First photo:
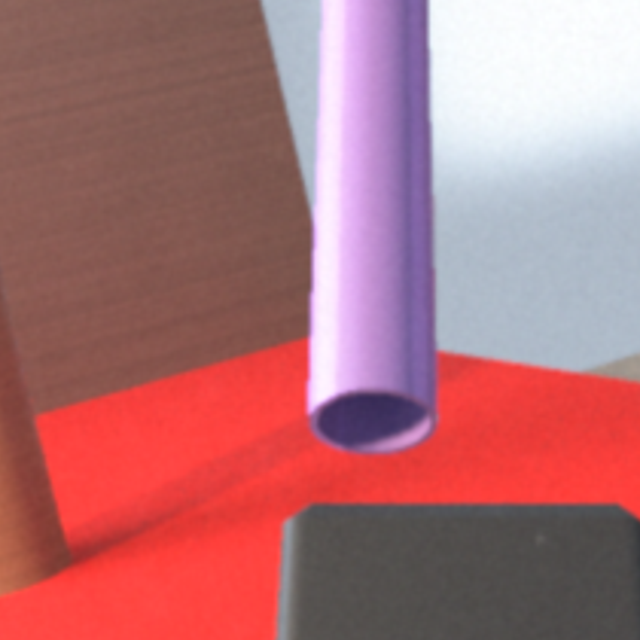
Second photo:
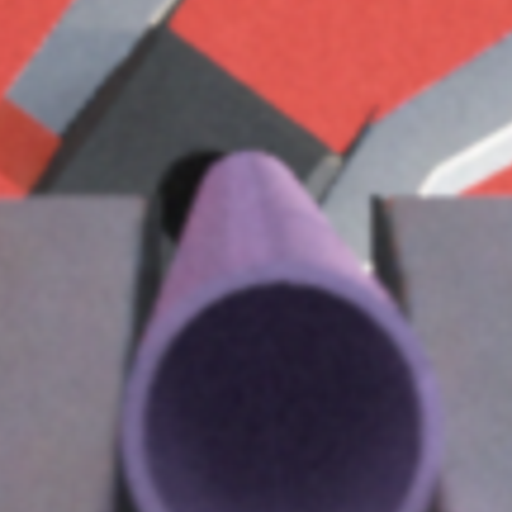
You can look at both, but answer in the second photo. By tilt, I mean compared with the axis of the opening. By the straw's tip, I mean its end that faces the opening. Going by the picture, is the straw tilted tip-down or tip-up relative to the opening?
tip-up
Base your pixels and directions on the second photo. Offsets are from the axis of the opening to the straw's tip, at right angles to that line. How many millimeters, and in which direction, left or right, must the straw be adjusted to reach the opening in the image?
4.4 mm, left
